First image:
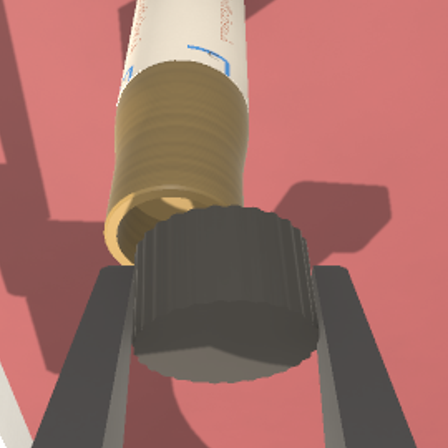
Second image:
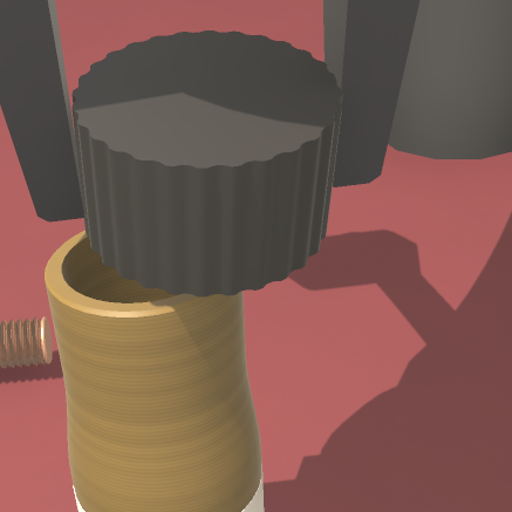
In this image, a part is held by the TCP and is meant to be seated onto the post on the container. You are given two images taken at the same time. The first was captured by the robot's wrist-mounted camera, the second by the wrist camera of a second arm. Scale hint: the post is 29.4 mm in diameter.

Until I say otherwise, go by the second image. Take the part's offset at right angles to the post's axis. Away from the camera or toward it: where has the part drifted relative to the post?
Away from it
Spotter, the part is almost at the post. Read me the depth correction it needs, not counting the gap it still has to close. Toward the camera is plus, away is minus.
+0.7 mm
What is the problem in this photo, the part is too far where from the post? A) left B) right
B
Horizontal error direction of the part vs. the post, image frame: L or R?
R
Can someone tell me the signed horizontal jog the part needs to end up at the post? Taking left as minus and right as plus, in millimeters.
-9.8 mm
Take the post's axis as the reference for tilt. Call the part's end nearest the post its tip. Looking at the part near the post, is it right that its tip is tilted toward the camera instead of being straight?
No
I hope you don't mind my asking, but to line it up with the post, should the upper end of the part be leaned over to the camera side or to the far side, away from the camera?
Far side
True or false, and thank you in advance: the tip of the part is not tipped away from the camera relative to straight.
False
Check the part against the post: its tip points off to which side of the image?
Left
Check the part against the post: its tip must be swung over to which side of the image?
Right
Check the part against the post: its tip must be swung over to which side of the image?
Right
